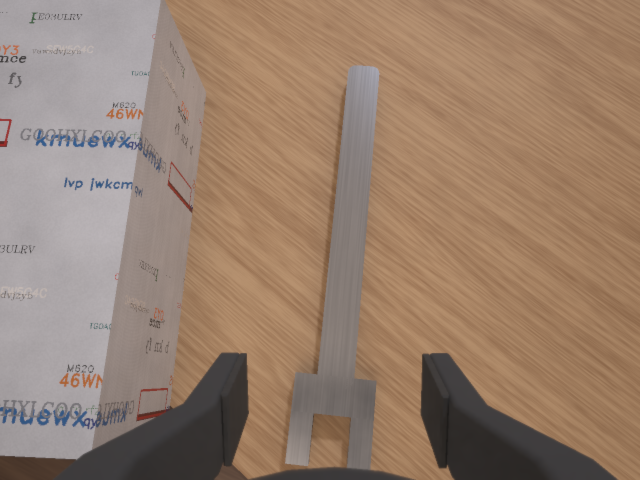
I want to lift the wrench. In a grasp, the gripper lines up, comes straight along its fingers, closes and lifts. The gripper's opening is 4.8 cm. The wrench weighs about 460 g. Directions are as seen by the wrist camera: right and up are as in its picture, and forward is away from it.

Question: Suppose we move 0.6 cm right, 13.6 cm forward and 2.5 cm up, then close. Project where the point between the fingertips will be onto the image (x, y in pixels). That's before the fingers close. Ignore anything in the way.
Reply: (337, 267)

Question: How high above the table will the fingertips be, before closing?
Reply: 1.2 cm

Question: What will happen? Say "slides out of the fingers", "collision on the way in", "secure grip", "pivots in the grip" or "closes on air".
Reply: secure grip

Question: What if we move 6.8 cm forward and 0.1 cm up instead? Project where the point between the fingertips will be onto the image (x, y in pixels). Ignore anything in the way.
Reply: (329, 333)

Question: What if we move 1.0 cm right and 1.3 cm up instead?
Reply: (369, 338)

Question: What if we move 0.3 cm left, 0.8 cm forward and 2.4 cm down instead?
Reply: (321, 457)

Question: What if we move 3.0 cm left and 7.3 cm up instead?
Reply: (224, 119)

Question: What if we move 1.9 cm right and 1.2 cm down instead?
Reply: (401, 425)

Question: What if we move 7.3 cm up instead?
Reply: (334, 121)

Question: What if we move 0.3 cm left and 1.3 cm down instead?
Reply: (324, 429)

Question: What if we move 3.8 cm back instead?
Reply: (339, 439)
